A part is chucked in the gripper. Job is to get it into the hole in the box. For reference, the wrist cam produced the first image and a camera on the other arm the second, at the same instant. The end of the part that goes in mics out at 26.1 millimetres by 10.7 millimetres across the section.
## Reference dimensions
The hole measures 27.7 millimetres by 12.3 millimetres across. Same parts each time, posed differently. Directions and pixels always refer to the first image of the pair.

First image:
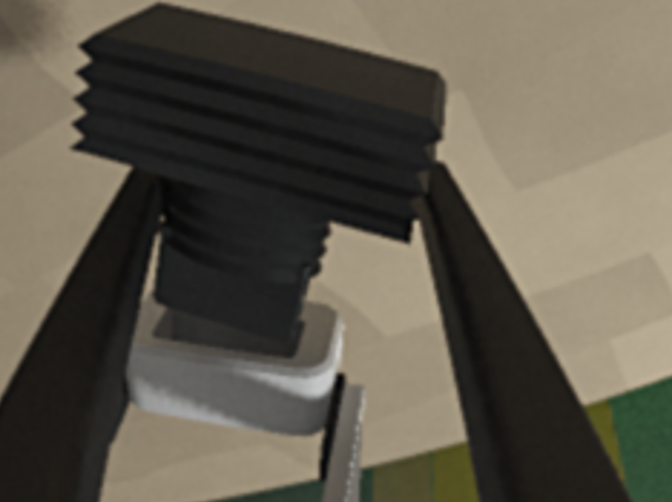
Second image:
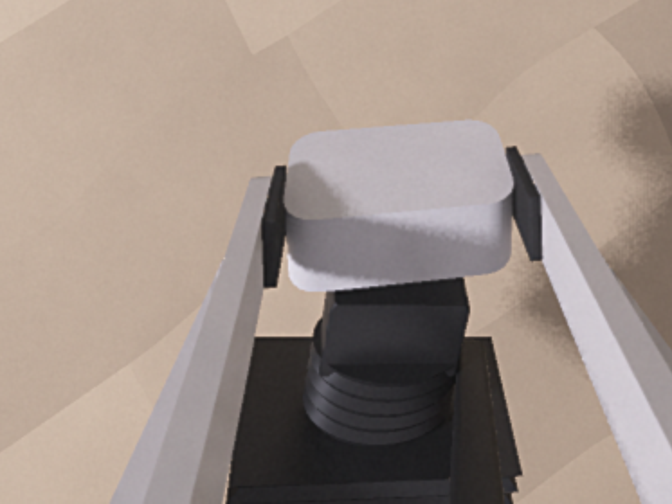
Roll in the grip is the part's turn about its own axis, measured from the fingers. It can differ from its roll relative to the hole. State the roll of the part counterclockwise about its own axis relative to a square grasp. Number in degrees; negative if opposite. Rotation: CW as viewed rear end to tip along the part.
-12.6
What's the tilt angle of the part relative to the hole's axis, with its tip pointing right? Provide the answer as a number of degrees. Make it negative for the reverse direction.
-9.8
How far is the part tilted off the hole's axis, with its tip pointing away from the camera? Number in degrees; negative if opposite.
1.4
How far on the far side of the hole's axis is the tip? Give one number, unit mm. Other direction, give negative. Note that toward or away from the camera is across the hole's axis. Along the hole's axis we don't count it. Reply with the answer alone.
-2.1
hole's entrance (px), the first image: [229, 328]
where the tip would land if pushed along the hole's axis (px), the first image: [228, 335]

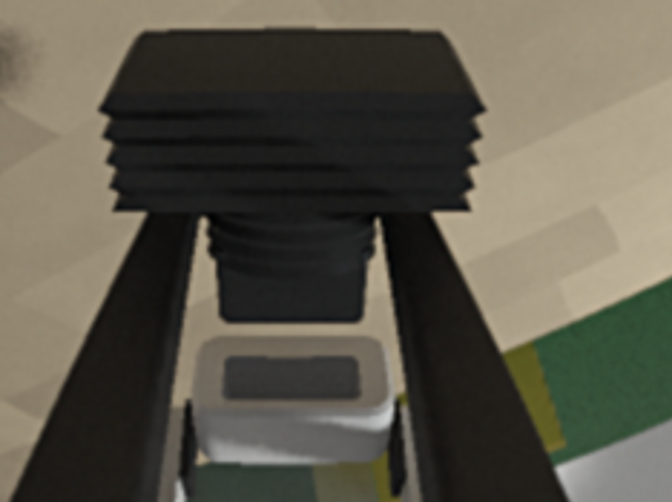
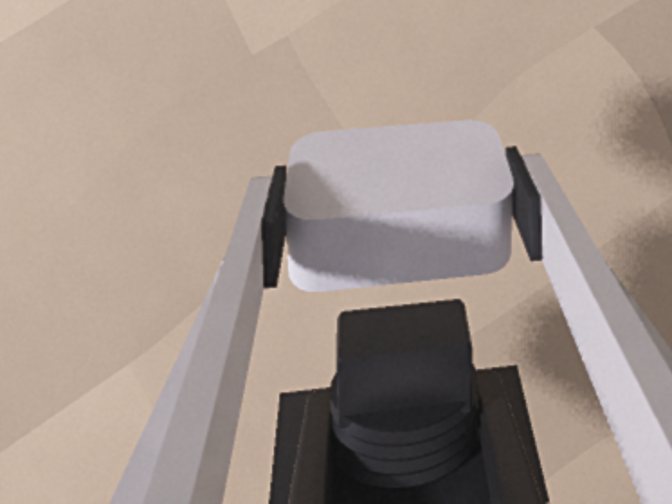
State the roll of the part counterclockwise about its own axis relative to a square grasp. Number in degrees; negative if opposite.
0.0
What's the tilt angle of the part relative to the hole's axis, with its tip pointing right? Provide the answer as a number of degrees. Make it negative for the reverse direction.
0.0
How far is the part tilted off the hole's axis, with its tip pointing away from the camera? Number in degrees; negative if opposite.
0.0
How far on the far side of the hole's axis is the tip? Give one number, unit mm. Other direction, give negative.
0.0
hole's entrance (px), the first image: [291, 377]
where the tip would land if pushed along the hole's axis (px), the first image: [291, 377]

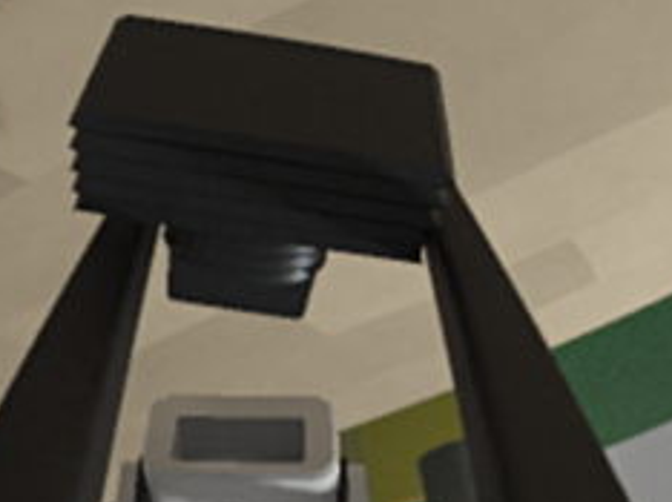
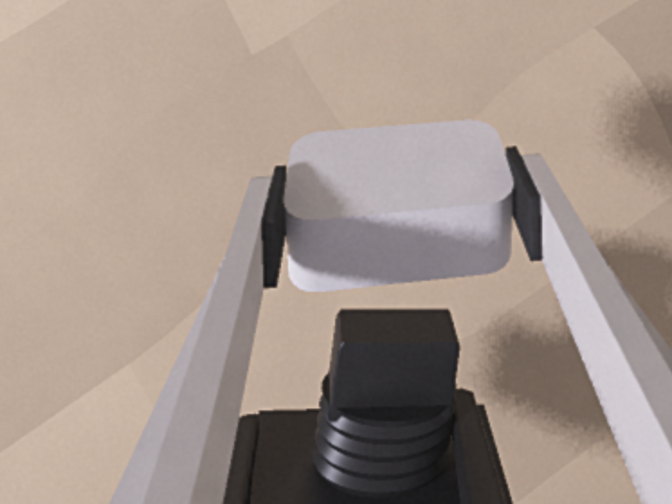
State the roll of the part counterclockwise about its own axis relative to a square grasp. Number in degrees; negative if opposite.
-3.7
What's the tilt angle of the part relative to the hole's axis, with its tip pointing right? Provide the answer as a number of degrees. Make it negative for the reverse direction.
-7.8
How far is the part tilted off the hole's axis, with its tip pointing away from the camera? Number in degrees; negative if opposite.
12.7
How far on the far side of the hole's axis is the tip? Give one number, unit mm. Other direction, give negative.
11.0
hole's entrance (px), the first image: [239, 439]
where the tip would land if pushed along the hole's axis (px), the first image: [244, 399]
